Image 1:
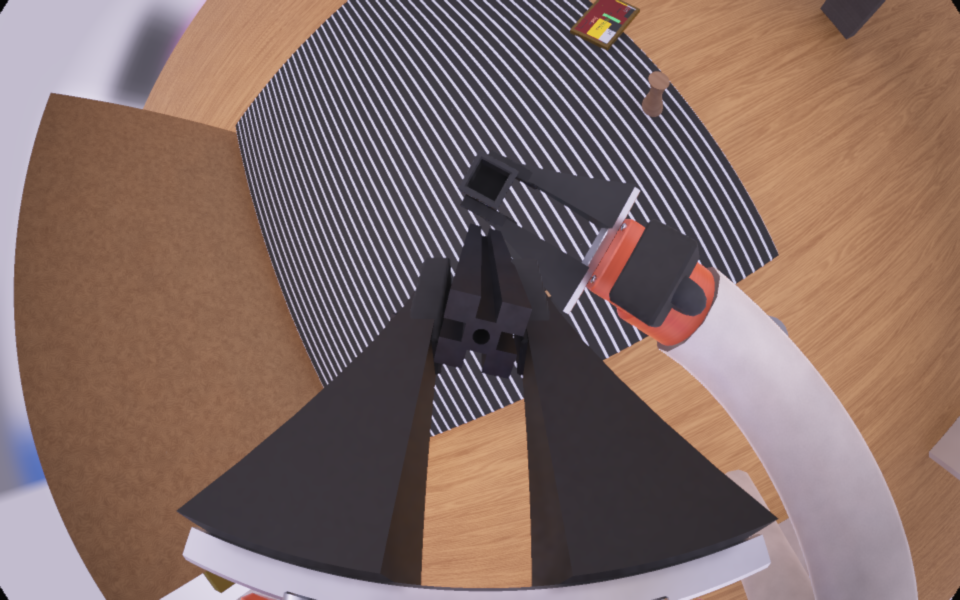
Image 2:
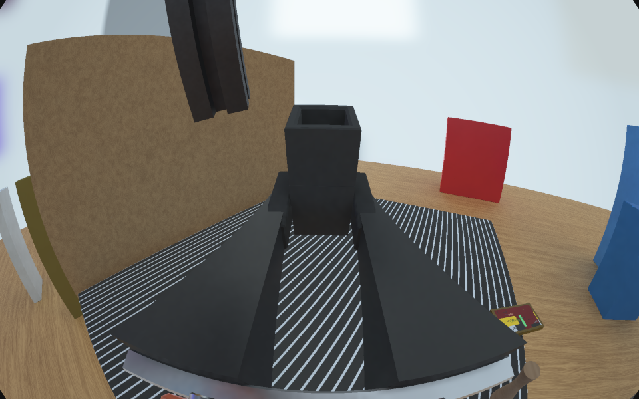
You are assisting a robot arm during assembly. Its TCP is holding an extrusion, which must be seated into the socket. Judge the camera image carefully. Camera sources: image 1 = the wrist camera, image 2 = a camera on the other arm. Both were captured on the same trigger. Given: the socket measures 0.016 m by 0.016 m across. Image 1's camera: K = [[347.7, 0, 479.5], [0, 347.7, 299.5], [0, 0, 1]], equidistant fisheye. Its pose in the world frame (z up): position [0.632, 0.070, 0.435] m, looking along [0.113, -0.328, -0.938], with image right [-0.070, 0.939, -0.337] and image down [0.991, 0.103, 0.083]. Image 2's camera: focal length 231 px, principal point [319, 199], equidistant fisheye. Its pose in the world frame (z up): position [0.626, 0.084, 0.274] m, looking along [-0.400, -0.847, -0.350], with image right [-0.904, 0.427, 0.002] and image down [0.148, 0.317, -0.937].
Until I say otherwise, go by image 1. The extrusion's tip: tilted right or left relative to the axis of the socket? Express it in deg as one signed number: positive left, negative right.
+1
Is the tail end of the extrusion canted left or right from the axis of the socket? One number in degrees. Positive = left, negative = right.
-1
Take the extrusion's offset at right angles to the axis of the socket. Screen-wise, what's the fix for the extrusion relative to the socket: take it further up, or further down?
Take it further up on the screen.
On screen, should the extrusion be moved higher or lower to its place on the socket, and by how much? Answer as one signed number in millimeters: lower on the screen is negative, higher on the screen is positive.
+30.6 mm
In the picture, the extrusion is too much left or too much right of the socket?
Too much left
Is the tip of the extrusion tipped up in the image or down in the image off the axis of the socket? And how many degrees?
Up, 4°
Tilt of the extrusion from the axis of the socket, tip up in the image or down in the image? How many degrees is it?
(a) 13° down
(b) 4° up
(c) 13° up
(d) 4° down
b
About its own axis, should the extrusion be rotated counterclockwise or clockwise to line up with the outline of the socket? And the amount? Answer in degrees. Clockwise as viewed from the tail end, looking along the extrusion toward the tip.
Clockwise, 14°
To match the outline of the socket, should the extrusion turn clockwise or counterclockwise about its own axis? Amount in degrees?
Clockwise, 14°
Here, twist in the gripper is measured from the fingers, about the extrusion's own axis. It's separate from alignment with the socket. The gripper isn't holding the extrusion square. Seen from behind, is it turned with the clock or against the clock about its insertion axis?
It's turned with the clock.
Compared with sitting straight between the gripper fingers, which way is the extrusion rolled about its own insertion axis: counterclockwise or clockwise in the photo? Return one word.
clockwise
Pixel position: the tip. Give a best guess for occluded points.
[481, 242]
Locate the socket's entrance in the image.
[488, 179]
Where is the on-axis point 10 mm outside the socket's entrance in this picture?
[488, 177]
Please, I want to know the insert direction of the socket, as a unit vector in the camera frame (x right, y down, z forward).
[0.03, -0.25, 0.97]
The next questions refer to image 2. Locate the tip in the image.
[224, 106]
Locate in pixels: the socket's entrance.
[323, 114]
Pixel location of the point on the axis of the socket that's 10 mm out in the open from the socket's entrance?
[323, 85]
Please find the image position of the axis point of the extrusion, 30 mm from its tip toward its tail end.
[204, 5]
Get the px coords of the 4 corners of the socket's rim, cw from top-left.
[301, 107], [345, 107], [349, 124], [296, 123]
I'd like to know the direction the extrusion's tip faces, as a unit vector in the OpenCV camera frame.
[0.05, 0.72, 0.69]
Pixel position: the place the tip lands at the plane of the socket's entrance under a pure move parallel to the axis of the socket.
[228, 131]
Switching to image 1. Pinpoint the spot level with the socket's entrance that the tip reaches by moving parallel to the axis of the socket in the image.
[481, 240]
